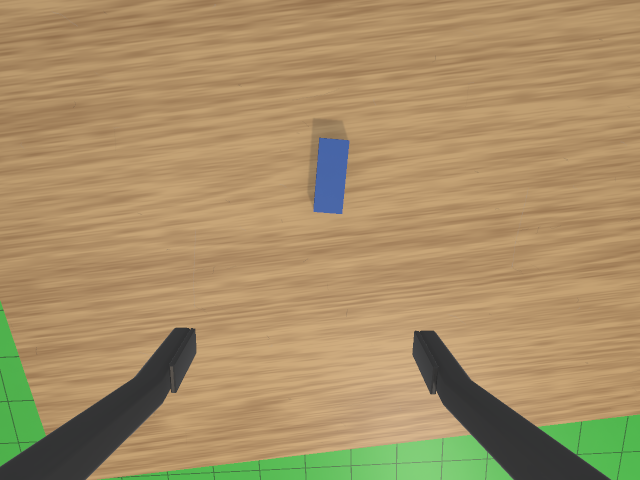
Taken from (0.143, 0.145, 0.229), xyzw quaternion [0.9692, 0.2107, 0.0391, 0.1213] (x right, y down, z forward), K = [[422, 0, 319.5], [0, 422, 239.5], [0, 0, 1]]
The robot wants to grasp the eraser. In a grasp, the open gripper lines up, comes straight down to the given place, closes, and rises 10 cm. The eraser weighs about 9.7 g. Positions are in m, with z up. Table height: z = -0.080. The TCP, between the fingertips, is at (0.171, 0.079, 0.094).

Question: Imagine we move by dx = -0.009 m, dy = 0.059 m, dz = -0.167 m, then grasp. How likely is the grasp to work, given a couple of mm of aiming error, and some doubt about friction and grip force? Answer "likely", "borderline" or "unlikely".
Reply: likely
